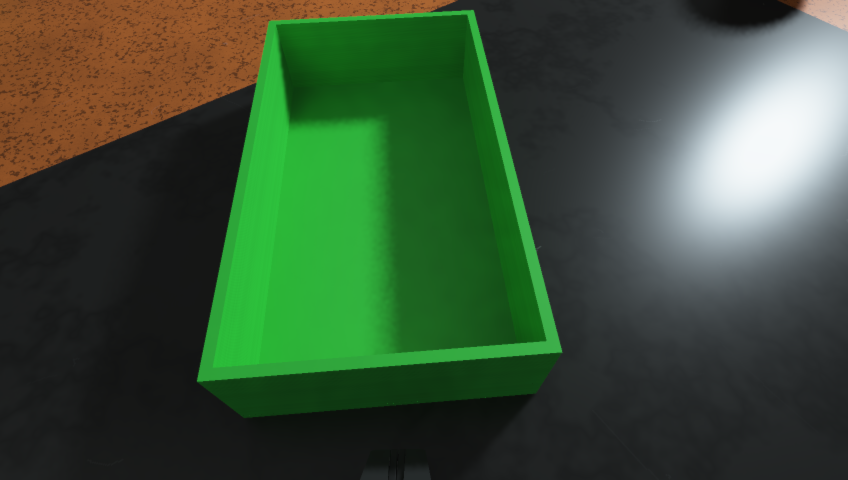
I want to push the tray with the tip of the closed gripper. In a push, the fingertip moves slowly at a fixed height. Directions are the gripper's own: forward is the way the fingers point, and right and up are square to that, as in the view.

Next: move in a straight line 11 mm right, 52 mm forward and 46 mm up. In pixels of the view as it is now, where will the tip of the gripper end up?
(425, 277)

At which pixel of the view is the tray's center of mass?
(381, 186)

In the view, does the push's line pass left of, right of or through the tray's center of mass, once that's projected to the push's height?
Right of it

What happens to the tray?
It slides, and turns counterclockwise by about 5° (seen from above).

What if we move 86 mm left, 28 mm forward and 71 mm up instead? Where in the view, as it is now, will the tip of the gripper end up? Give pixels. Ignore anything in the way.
(163, 237)
